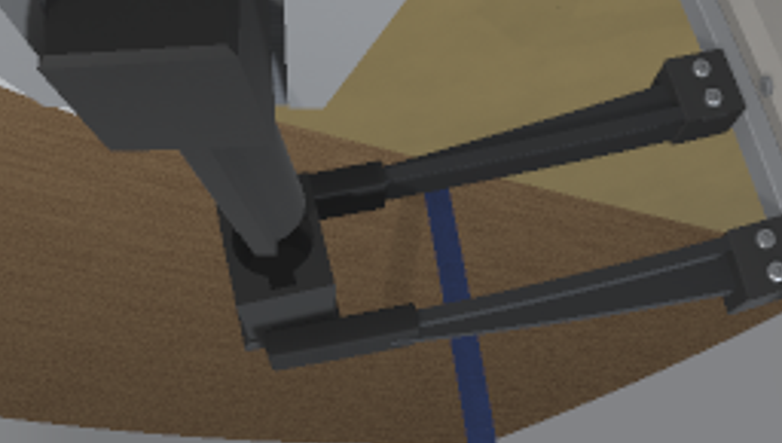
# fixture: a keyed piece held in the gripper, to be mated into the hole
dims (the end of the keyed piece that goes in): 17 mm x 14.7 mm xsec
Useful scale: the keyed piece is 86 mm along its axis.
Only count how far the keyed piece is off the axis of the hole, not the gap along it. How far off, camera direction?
4 mm too far from the camera.

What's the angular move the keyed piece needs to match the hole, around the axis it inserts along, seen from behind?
12 degrees counterclockwise

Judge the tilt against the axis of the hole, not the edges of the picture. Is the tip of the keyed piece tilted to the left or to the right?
The tip is tilted to the right.

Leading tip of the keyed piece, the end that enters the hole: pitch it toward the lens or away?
Toward the lens

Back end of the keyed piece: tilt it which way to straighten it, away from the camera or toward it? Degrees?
Away from the camera, 3°
